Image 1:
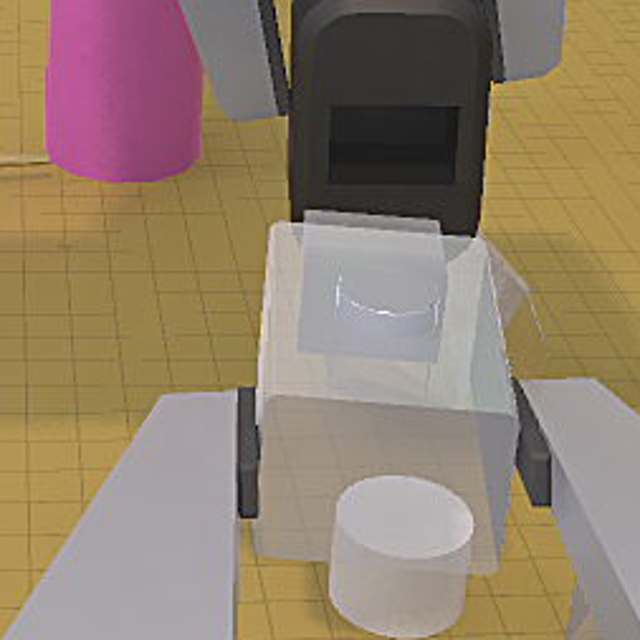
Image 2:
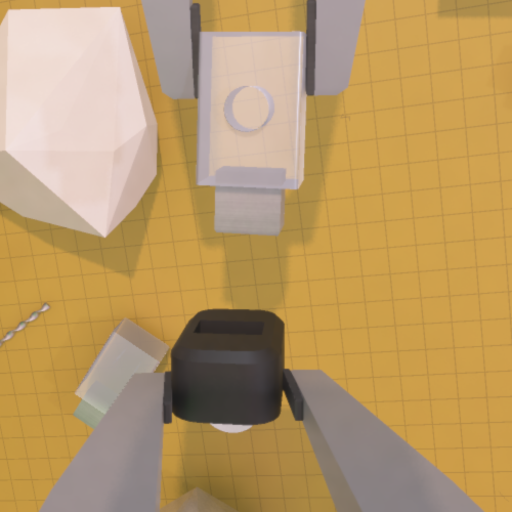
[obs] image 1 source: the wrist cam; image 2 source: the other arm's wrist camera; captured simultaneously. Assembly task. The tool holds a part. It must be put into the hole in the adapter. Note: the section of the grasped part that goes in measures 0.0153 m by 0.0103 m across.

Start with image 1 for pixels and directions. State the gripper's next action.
Swing the part's tail end 3° farther from the camera, pivoting on its tip. Twist it 3° counterclockwise, as seen from its tail end. Move the part 5.1 mm right and 0.9 mm closer to the camera. Then guide it straight in.

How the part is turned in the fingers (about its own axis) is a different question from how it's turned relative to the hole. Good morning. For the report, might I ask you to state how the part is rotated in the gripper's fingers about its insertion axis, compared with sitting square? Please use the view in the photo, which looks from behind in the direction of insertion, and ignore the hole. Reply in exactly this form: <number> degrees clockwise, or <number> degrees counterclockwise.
7 degrees clockwise

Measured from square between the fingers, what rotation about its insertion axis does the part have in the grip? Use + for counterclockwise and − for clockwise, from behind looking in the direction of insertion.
-7°
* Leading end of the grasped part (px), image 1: (367, 252)
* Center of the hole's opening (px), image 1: (393, 145)
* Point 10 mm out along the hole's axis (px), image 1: (400, 182)
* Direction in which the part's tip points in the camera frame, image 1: [0.03, -0.33, 0.94]
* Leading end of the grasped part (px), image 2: (249, 230)
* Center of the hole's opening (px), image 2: (229, 327)
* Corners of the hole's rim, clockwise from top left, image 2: (200, 320), (264, 321), (261, 335), (193, 332)
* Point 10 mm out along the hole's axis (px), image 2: (229, 287)
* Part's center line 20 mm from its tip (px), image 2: (252, 146)
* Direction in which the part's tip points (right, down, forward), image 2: [-0.01, 0.98, 0.19]
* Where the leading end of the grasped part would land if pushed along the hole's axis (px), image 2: (250, 325)
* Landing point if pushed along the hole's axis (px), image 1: (354, 157)
